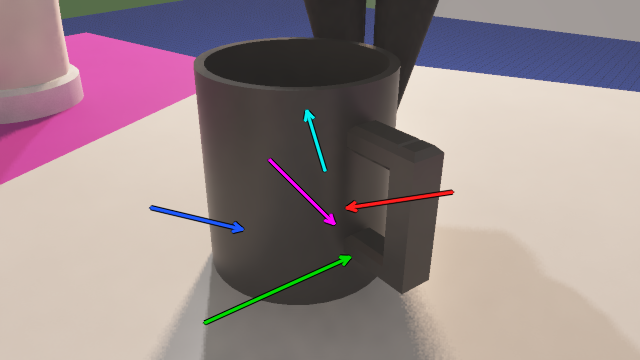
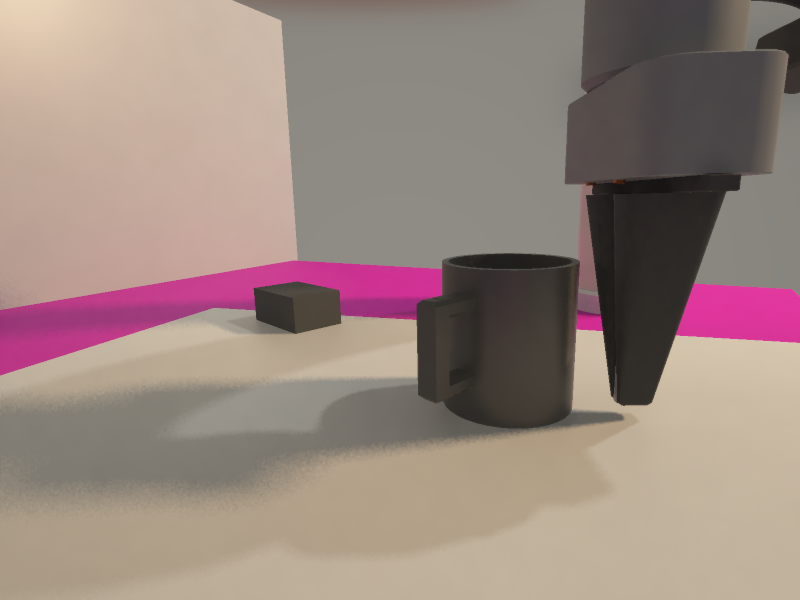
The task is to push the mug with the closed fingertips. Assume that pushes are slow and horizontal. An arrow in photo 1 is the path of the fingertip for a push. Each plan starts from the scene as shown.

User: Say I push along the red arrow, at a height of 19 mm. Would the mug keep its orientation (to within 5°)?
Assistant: Yes.

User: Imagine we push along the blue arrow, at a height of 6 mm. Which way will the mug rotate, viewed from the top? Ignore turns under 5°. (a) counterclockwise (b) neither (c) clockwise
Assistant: b
